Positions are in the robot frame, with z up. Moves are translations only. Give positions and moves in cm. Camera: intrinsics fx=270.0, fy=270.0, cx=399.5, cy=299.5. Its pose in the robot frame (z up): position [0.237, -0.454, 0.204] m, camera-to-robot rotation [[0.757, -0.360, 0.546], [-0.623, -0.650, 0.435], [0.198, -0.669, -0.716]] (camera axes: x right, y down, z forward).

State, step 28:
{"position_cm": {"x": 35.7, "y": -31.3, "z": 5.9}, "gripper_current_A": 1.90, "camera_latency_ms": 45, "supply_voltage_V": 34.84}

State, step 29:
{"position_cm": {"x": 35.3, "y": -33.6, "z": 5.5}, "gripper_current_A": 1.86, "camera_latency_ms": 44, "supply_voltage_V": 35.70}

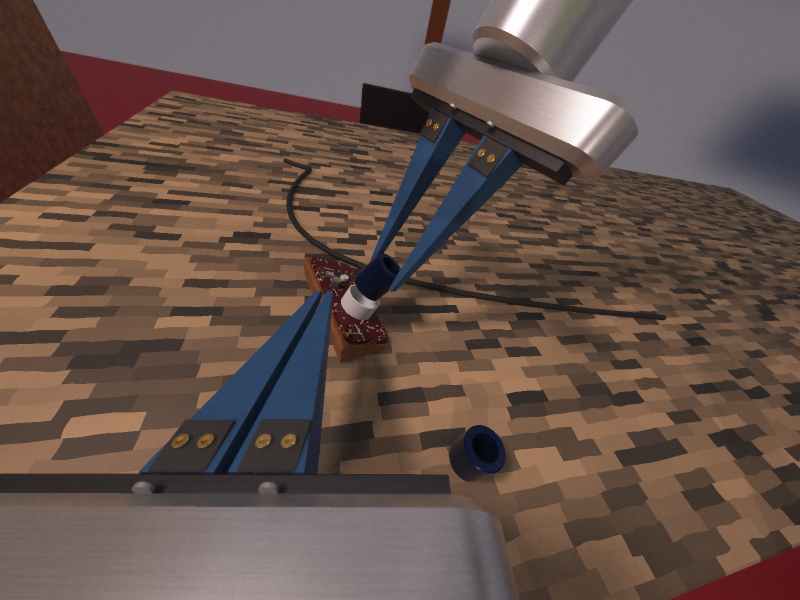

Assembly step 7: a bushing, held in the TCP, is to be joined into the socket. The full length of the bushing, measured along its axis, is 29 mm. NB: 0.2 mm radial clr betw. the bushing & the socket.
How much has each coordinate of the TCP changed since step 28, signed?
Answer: {"x": -0.4, "y": -2.3, "z": -0.4}
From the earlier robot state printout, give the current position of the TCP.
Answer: {"x": 35.3, "y": -33.6, "z": 5.5}
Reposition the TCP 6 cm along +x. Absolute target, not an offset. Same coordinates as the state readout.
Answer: {"x": 41.3, "y": -33.6, "z": 5.5}
